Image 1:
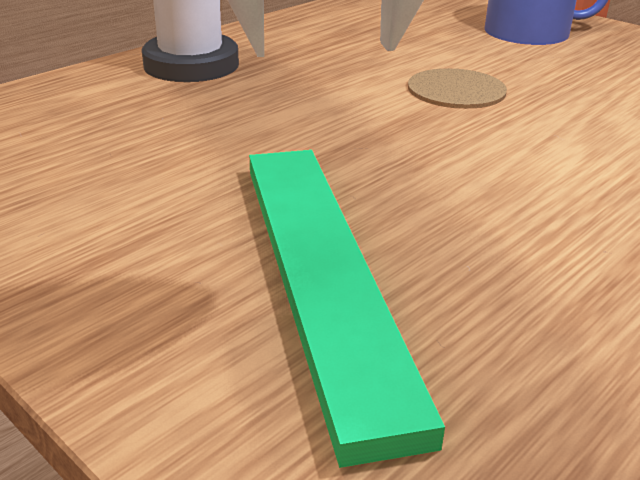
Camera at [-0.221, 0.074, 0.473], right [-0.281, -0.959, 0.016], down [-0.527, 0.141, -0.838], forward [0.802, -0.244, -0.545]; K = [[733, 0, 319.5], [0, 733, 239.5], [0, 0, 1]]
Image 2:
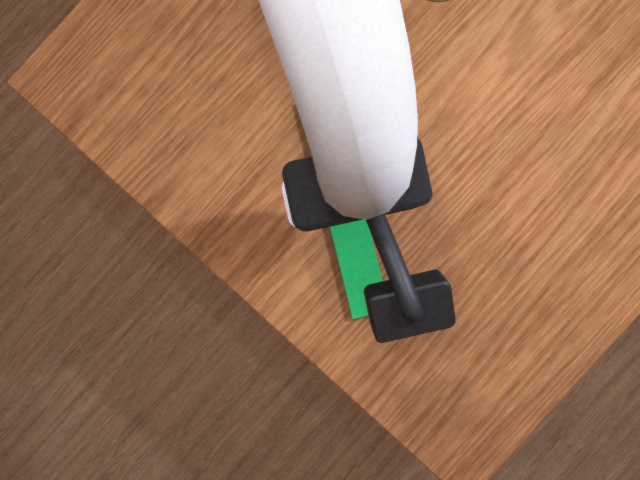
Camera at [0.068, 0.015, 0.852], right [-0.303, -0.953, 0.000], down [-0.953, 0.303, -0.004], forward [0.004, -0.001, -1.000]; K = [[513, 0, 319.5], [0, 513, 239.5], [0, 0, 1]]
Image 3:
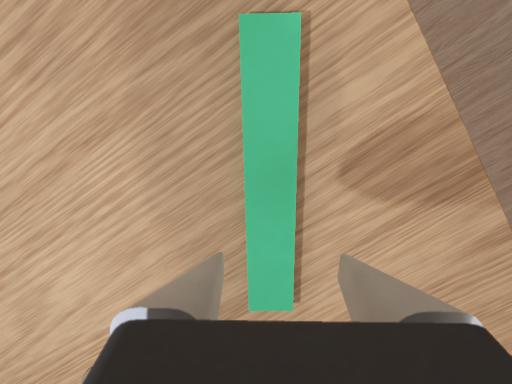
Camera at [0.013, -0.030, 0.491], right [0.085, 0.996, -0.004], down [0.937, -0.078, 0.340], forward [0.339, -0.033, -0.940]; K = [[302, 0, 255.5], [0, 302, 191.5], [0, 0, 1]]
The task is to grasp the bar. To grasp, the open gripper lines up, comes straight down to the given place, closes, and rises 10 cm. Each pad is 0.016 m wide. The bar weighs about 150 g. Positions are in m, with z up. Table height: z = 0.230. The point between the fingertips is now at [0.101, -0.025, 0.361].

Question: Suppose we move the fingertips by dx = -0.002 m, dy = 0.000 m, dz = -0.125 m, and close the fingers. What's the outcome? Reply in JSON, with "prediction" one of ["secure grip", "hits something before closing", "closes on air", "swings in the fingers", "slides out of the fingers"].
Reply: {"prediction": "secure grip"}

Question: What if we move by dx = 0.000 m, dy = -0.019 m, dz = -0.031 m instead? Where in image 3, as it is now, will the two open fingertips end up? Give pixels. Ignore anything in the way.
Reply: [198, 238] and [294, 239]

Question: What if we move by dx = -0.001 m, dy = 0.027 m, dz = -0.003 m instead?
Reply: [276, 257] and [390, 259]

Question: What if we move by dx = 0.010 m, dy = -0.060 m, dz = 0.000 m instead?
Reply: [111, 289] and [222, 291]

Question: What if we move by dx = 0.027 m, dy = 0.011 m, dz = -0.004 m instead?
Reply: [250, 301] and [356, 302]

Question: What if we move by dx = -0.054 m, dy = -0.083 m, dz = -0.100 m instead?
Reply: [121, 138] and [197, 139]

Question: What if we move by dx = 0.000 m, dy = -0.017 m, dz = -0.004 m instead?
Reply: [191, 263] and [302, 264]
